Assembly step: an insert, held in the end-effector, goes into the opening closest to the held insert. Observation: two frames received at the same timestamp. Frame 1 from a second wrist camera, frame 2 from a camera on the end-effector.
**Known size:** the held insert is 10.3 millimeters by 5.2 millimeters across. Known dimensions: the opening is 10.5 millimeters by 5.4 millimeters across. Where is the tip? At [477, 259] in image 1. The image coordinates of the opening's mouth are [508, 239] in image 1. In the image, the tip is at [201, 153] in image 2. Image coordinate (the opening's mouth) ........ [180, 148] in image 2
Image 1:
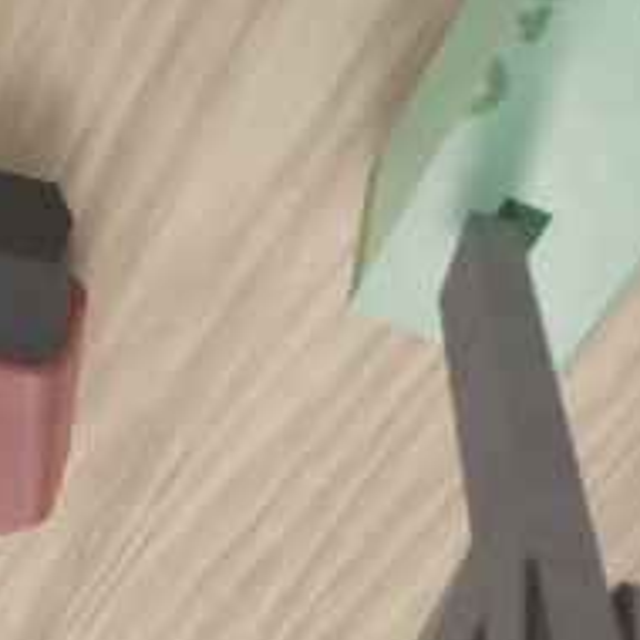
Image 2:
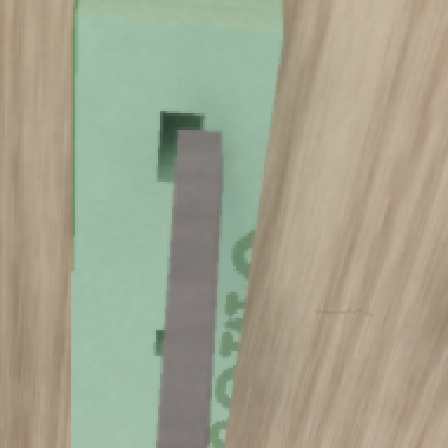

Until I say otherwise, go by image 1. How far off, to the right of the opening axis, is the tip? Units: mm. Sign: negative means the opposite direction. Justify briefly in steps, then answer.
Tip at [477, 259], opening at [508, 239]
Gap along the axis ≈ 2.8 mm
Pushed straight in, it lands at [479, 240]
Its miss has a component of 29.3 px to the left
Scale that way ≈ 9.93 px/mm
Offset = 29.3 / 9.93 = 3.0 mm
Answer: -3.0

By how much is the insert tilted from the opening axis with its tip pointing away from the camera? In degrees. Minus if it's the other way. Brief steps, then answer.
If it were straight, the insert would be seen about 44° from end-on
It's seen about 27° from end-on
Its back end leans 44 - 27 = 17° nearer to the camera, so its tip points further from the camera
Answer: 17

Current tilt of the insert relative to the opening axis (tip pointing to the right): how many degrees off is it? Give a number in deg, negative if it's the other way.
-7
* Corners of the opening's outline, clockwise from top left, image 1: [506, 196], [555, 215], [510, 281], [463, 263]
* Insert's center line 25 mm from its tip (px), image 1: [501, 386]
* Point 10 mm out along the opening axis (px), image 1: [503, 310]
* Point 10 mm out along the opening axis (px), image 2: [177, 197]
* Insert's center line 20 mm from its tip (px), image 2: [192, 295]
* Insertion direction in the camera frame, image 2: [0.00, -0.73, 0.69]
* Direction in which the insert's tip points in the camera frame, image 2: [0.04, -0.91, 0.41]
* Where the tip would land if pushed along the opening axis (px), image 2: [201, 140]

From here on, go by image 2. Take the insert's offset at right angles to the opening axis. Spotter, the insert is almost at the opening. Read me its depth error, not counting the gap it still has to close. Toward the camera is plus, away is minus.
+1.3 mm

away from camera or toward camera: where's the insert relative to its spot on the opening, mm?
toward camera, 1.3 mm

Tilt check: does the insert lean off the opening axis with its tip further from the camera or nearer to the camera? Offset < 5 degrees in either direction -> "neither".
Nearer

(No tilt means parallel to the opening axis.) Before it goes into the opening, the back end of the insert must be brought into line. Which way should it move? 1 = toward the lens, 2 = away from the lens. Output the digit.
1
